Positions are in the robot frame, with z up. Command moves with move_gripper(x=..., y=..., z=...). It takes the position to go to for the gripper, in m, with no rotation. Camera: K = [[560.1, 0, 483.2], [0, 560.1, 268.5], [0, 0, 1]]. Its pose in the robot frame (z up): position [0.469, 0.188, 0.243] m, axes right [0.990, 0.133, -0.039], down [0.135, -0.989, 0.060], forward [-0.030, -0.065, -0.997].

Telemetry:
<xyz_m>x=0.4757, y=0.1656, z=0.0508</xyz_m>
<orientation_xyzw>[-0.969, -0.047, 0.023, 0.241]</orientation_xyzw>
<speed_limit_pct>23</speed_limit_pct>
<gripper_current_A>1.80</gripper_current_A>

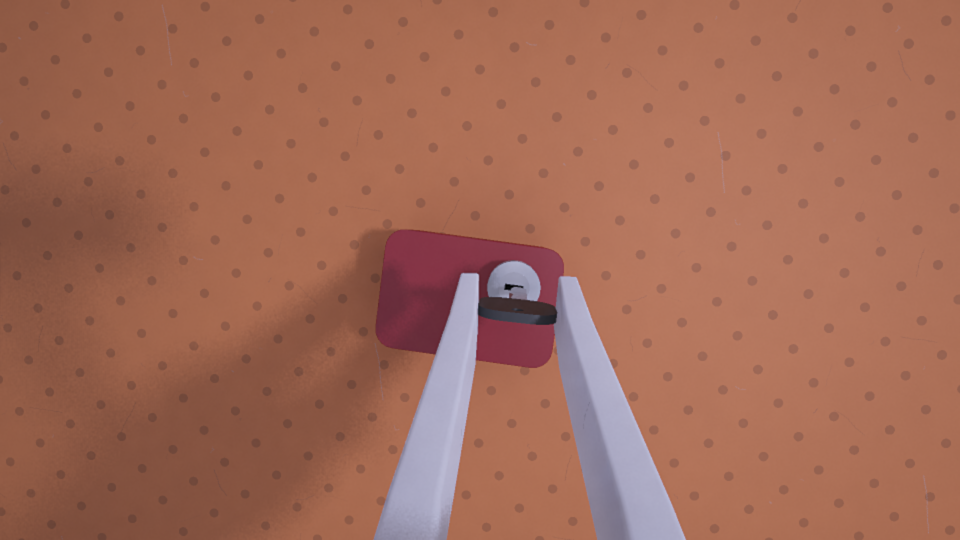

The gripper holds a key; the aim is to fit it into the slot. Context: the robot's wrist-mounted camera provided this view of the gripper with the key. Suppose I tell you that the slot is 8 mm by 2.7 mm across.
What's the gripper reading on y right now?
0.1656 m

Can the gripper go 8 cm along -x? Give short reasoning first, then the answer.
Now at x=0.4757, y=0.1656, z=0.0508
Move by x=-0.0800, y=0.0000, z=0.0000
x: 0.4757 - 0.0800 = 0.3957
y: 0.1656 + 0.0000 = 0.1656
z: 0.0508 + 0.0000 = 0.0508
=> move_gripper(x=0.3957, y=0.1656, z=0.0508)

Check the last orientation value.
[-0.969, -0.047, 0.023, 0.241]
